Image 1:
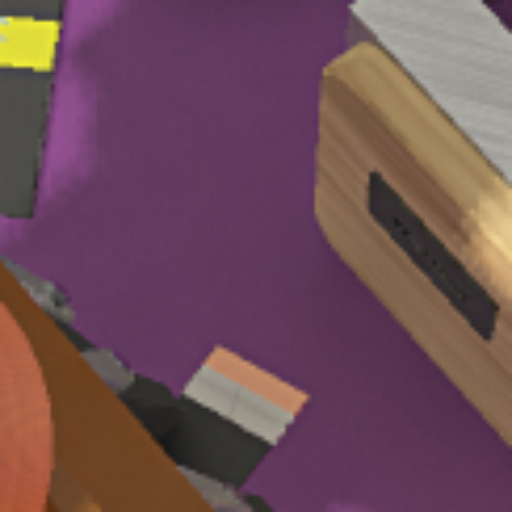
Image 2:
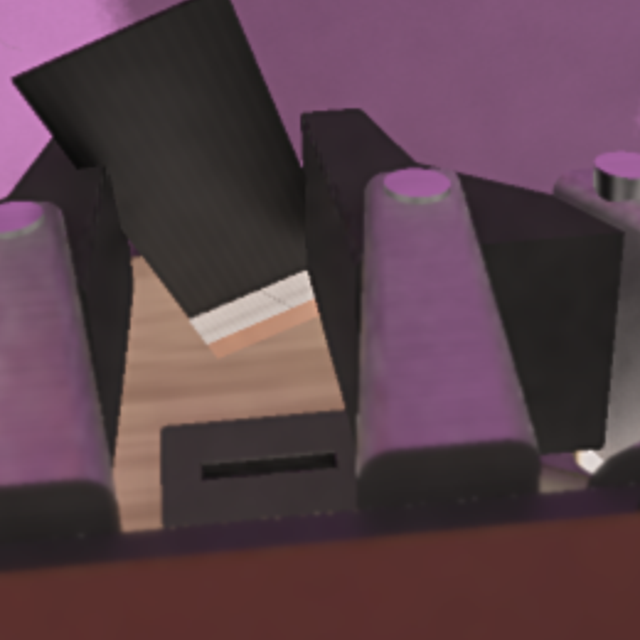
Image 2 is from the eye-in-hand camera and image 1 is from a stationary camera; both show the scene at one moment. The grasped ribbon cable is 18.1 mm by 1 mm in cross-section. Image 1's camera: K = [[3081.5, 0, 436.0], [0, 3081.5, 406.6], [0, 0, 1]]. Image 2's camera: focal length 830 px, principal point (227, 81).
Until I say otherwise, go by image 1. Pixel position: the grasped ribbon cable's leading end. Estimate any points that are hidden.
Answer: (263, 371)

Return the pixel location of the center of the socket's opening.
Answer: (428, 258)

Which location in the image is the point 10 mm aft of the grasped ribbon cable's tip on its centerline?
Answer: (227, 419)

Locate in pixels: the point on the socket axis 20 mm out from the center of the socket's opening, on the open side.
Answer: (333, 328)

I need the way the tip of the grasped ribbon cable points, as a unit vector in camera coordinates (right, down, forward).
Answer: [0.56, -0.76, 0.34]

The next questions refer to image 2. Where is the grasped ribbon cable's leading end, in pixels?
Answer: (286, 325)

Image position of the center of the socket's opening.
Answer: (269, 465)

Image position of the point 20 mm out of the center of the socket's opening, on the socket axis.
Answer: (269, 408)

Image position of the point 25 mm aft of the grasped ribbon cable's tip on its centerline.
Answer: (220, 210)

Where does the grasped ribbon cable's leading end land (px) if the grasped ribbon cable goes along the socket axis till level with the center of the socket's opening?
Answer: (283, 429)

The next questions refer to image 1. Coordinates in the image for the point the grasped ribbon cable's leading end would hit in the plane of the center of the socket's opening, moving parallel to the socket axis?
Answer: (416, 260)

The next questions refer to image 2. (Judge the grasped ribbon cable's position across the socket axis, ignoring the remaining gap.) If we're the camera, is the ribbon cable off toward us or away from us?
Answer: away from us

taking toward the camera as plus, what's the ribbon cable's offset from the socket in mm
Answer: -5.1 mm

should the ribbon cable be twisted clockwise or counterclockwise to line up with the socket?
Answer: clockwise

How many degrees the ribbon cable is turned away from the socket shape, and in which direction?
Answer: 11° counterclockwise

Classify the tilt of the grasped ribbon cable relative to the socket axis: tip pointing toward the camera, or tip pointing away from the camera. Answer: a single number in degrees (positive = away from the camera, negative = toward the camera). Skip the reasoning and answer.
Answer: 1

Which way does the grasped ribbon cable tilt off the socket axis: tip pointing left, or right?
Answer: right

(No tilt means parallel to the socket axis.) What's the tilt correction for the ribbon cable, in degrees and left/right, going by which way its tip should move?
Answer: 16° left

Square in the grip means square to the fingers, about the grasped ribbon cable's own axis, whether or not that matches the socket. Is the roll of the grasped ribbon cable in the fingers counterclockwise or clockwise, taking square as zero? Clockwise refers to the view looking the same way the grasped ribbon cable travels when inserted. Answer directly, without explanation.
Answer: counterclockwise
